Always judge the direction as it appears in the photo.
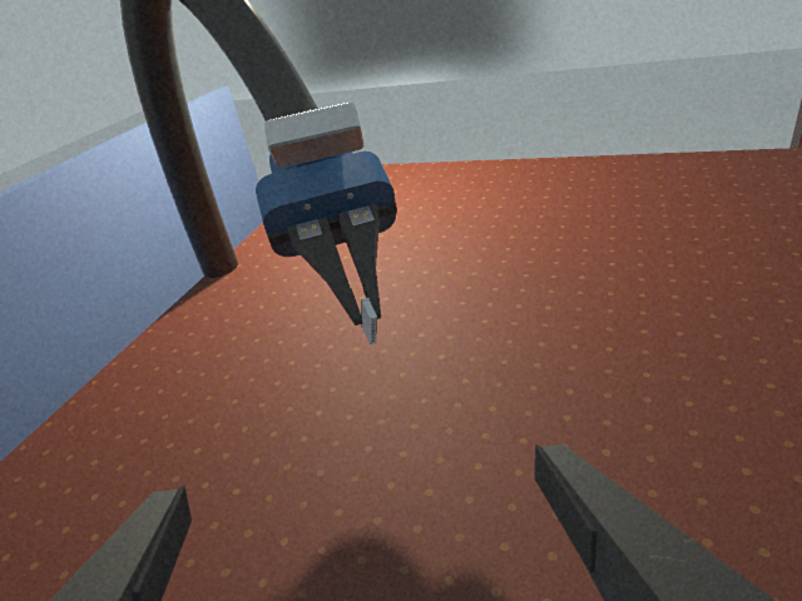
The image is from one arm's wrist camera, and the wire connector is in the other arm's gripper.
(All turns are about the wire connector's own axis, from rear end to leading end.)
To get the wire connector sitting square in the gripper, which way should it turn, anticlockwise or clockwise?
anticlockwise
